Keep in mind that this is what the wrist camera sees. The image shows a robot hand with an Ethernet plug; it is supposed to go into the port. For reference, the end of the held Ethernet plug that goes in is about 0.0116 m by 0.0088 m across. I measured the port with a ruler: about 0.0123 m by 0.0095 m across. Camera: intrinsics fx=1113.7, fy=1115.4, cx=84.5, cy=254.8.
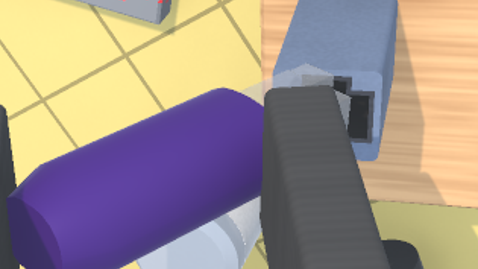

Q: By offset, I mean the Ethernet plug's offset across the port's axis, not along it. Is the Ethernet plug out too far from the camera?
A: No
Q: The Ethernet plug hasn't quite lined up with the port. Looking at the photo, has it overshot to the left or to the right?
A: It has overshot to the left.
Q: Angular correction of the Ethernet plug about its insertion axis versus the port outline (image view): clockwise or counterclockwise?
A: counterclockwise
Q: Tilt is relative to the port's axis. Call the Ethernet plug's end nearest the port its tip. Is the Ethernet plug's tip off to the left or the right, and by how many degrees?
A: The right, 33°
